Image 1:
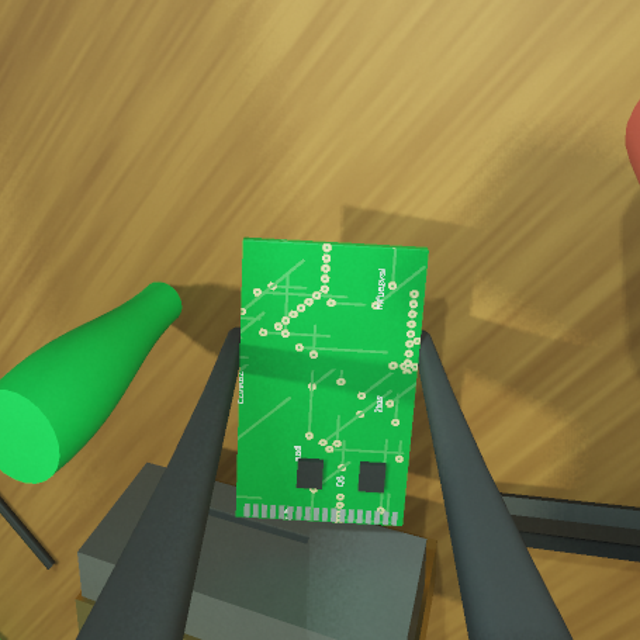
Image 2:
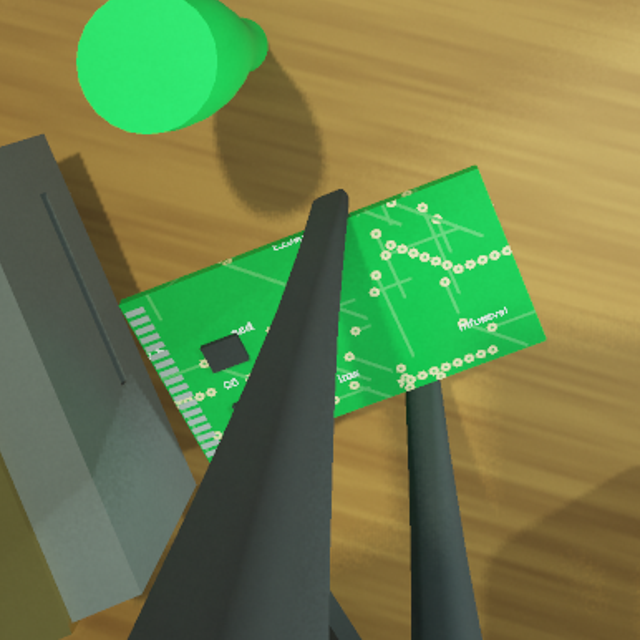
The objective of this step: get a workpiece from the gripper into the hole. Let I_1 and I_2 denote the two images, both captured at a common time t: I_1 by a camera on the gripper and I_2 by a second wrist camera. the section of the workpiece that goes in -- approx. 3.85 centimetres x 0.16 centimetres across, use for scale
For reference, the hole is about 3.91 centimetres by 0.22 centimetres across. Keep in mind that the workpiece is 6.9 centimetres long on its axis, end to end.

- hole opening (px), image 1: (233, 518)
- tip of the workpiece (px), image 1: (319, 519)
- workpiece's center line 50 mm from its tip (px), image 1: (330, 326)
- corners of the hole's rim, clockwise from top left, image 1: (166, 494), (309, 536), (306, 544), (162, 501)
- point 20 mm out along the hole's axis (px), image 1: (230, 448)
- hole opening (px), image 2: (83, 287)
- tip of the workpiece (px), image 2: (165, 384)
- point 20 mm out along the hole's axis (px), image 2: (176, 246)
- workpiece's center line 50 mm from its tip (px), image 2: (413, 291)
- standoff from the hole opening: 7.8 mm
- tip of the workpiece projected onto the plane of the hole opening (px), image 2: (129, 400)
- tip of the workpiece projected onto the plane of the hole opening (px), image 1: (319, 546)

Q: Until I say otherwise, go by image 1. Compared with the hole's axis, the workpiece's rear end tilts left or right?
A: right

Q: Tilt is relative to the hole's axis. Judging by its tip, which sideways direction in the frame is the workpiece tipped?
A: Left

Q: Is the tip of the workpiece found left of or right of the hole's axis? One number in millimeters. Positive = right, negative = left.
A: 20.3

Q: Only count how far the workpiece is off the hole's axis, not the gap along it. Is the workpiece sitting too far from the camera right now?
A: No

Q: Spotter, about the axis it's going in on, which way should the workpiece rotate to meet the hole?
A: Clockwise

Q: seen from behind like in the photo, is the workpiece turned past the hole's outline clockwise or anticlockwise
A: anticlockwise
